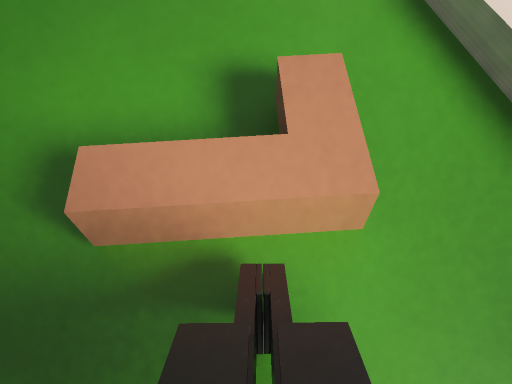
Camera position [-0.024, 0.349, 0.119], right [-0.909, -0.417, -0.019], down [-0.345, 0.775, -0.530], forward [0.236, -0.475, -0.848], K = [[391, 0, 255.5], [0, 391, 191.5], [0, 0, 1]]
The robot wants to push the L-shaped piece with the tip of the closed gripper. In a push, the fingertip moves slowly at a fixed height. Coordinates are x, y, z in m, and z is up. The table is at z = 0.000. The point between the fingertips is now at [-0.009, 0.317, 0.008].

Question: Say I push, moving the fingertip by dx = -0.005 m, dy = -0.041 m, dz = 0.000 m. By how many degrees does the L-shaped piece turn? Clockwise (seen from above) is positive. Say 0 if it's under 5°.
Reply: -18
